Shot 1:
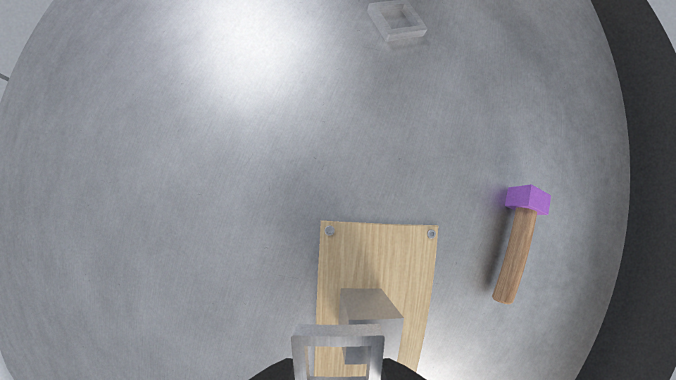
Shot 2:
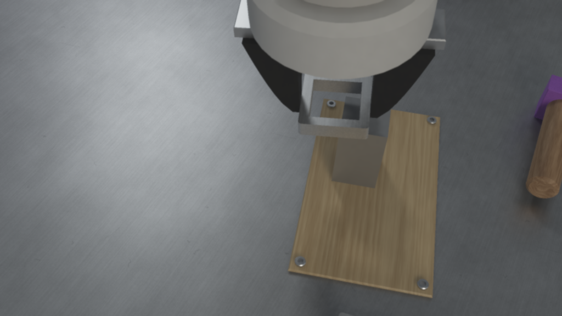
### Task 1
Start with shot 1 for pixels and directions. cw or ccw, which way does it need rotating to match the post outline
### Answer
cw

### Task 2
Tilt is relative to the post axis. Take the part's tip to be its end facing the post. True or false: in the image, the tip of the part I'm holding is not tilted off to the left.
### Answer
True

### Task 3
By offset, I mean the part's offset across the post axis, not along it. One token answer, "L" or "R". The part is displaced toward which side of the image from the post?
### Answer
L

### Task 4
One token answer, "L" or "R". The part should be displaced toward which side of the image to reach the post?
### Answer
R

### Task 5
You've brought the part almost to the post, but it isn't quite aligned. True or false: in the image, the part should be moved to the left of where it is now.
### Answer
False

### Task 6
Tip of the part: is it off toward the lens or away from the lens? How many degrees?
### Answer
Toward the lens, 3°
